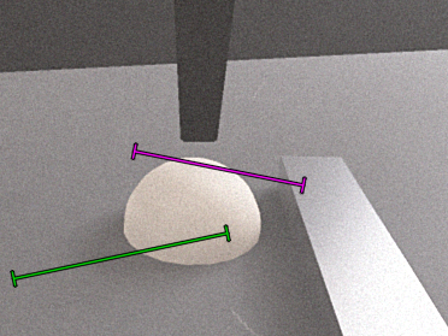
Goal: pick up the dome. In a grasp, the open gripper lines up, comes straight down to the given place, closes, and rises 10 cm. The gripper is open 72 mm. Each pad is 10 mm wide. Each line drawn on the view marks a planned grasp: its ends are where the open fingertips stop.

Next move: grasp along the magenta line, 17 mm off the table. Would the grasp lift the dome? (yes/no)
no
